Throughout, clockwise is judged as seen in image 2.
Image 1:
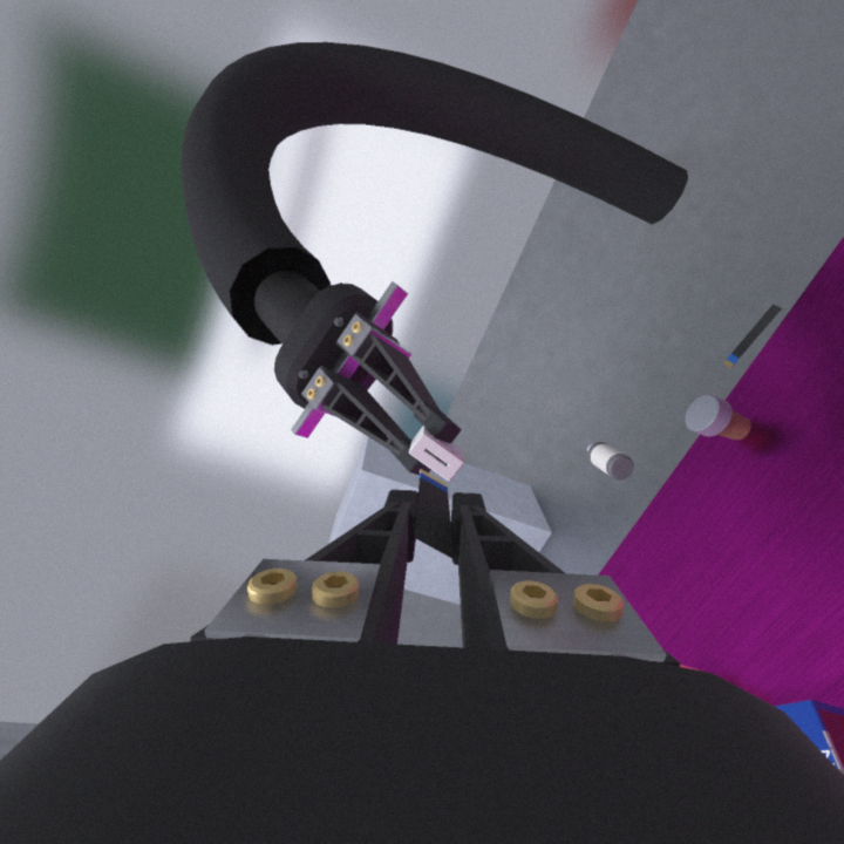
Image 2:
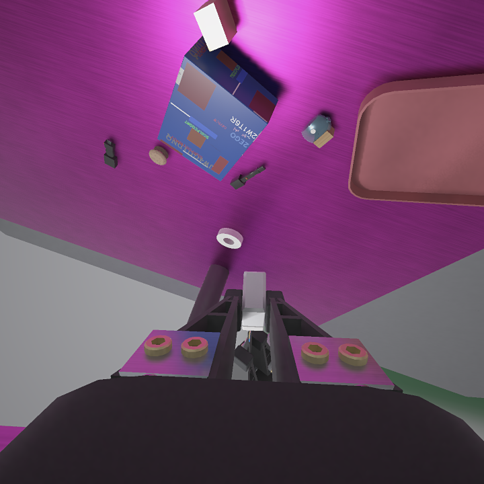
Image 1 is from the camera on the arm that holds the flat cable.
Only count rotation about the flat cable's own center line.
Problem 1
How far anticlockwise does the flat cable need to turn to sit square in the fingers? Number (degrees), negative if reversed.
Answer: -28

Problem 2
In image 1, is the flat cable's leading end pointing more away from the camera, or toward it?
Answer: away
